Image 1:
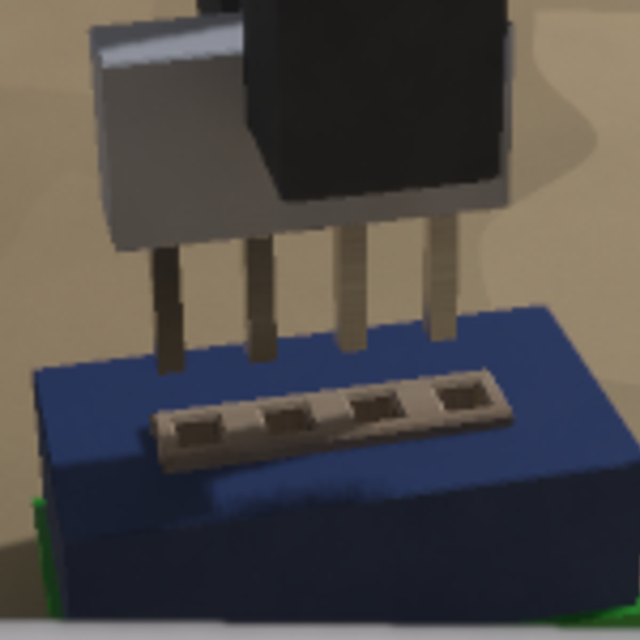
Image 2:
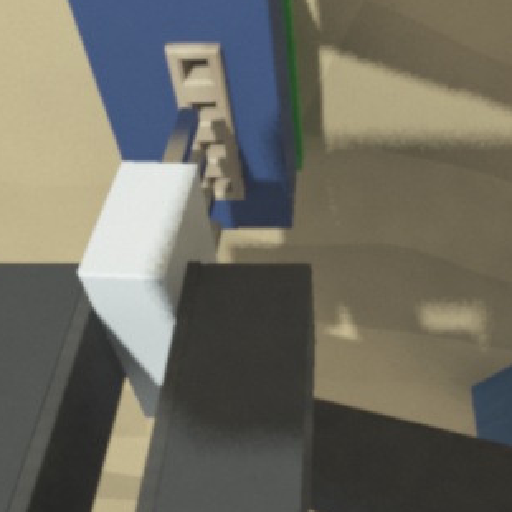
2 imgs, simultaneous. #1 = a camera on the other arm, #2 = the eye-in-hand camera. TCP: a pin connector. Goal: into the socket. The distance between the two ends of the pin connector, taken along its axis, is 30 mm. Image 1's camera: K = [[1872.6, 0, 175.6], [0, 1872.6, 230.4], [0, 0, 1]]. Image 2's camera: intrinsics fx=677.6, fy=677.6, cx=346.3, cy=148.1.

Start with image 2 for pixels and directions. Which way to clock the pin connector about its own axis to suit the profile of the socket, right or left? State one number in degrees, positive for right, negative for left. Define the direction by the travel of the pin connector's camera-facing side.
-1

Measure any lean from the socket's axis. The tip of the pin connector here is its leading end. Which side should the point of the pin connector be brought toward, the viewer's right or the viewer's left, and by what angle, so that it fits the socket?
The viewer's left, 3°

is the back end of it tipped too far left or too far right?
left

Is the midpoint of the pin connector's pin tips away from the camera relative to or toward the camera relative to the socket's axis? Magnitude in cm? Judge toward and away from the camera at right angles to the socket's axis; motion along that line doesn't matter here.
Away, 0.21 cm

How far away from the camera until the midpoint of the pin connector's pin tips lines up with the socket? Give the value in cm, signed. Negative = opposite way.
-0.21
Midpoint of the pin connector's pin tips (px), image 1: (306,350)
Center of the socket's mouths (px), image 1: (330,411)
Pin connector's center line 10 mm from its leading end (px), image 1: (303,247)
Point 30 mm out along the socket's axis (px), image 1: (329,106)
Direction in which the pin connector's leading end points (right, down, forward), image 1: [0.05, 0.90, 0.44]
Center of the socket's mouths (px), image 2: (208,133)
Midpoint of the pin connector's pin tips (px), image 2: (203,174)
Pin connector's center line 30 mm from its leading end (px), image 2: (153,357)
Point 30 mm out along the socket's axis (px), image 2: (173,298)
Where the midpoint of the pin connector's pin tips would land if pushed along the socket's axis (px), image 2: (210,143)
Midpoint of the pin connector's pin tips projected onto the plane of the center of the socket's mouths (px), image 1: (307,414)
